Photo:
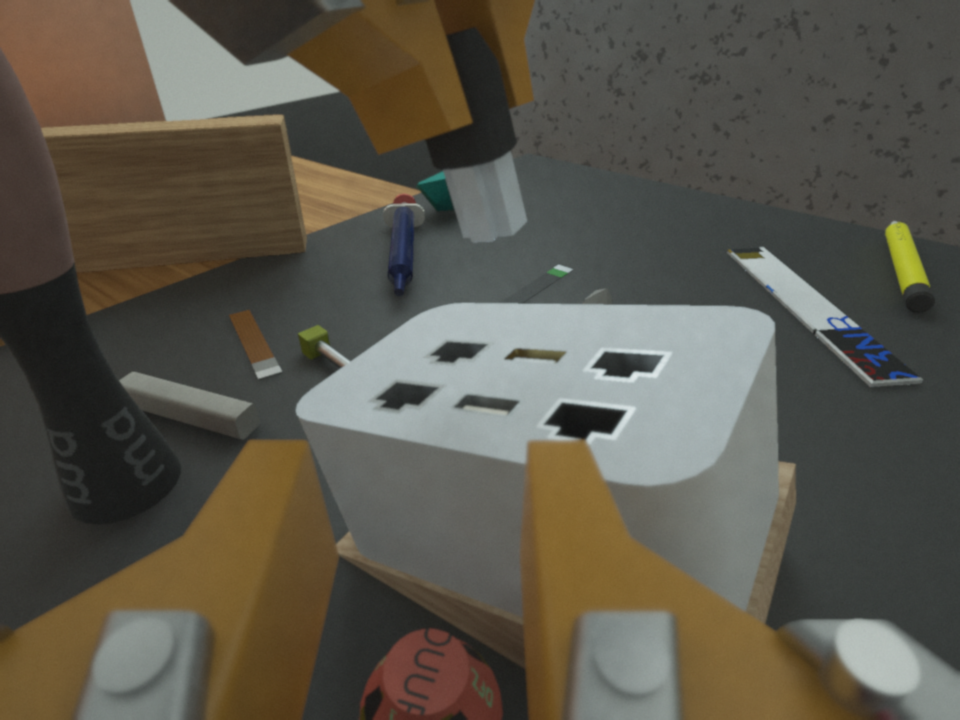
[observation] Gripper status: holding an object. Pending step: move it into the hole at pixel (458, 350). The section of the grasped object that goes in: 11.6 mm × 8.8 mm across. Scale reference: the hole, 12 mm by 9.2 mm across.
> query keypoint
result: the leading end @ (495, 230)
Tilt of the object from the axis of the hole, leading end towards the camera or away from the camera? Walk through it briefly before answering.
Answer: If it were straight, the object would be seen about 76° from end-on
It's seen about 70° from end-on
Its tail end leans 76 - 70 = 6° towards the camera, so its leading end points away from the camera
Final answer: away
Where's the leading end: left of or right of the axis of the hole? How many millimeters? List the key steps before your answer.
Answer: Leading end at (495, 230), hole at (458, 350)
Gap along the axis ≈ 24.8 mm
Pushed straight in, it lands at (520, 339)
Its miss has a component of 62.9 px right
Scale that way ≈ 4.48 px/mm
Offset = 62.9 / 4.48 = 14.0 mm
Final answer: right, 14.0 mm
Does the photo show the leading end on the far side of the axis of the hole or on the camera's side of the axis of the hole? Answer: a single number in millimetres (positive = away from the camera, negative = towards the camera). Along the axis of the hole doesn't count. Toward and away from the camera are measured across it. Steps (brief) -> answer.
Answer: Leading end at (495, 230), hole at (458, 350)
Gap along the axis ≈ 24.8 mm
Pushed straight in, it lands at (520, 339)
Its miss has a component of 5.4 px towards the camera
Scale that way ≈ 1.83 px/mm
Offset = 5.4 / 1.83 = 3.0 mm
Final answer: -3.0
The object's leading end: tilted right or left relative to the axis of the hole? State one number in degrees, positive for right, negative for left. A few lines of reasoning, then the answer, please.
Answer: Leading end at (495, 230)
20 mm back along its center line: (468, 130)
If it were straight, that would be at (471, 127)
The difference has a component of 3.9 px left
At about 5.37 px/mm, that's 3.9 / 5.37 = 0.7 mm
Its tail end leans asin(0.7 / 20) = 2° that way, so its leading end points right
Final answer: 2
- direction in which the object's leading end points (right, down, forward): [0.26, 0.81, 0.52]
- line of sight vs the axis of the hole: 66°
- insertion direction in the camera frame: [0.24, 0.87, 0.43]
